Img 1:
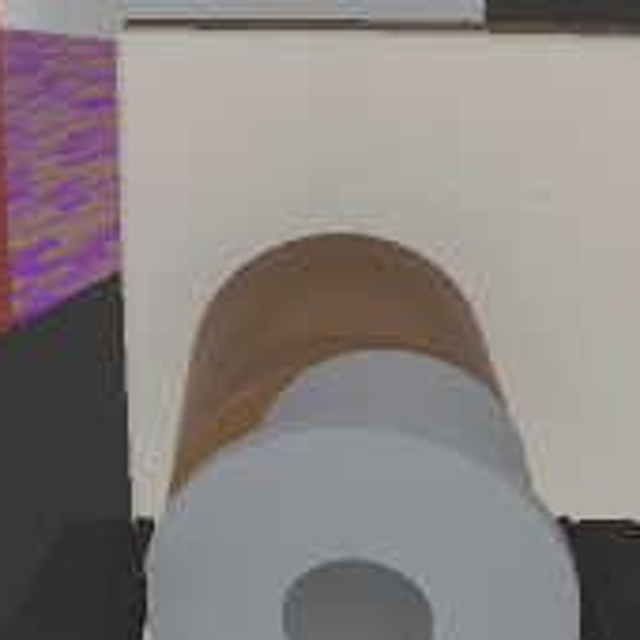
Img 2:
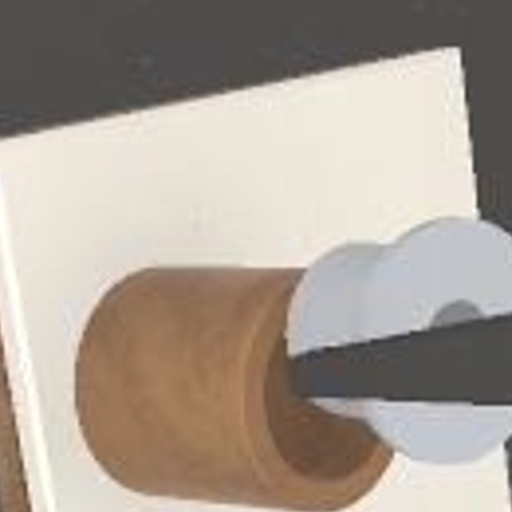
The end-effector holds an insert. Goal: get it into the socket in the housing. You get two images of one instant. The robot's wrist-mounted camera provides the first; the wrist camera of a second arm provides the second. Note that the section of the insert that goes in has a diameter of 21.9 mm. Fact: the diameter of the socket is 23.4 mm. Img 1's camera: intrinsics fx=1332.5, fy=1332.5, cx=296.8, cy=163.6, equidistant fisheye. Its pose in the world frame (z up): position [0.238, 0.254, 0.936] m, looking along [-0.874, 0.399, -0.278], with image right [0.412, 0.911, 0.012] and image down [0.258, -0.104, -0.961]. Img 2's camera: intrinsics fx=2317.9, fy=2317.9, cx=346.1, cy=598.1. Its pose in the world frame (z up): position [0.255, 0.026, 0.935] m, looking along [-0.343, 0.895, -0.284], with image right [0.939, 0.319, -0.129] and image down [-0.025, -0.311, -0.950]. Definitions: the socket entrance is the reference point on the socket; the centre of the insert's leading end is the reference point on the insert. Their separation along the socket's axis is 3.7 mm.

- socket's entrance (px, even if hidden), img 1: (351, 530)
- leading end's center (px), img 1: (389, 473)
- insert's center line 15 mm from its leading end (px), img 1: (366, 580)
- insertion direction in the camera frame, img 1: [-0.01, -0.28, 0.96]
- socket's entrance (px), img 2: (329, 391)
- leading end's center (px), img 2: (356, 329)
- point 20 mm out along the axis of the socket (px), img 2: (448, 398)
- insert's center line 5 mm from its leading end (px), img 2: (380, 332)
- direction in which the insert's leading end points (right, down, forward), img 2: [-0.60, -0.17, 0.78]
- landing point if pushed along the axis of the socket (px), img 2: (335, 328)
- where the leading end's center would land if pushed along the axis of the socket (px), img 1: (386, 451)

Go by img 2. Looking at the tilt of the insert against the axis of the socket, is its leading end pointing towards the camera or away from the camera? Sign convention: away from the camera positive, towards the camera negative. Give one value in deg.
9

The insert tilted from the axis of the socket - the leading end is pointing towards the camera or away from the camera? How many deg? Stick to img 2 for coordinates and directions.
away, 9°

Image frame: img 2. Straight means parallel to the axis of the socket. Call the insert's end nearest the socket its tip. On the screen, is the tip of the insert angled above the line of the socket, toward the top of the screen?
Yes

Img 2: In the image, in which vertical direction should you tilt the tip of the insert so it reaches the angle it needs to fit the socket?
Down

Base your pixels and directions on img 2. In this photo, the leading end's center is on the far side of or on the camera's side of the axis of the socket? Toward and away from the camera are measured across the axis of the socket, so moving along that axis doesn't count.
far side

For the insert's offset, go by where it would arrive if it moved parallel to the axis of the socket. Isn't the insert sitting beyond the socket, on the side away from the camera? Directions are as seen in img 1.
No
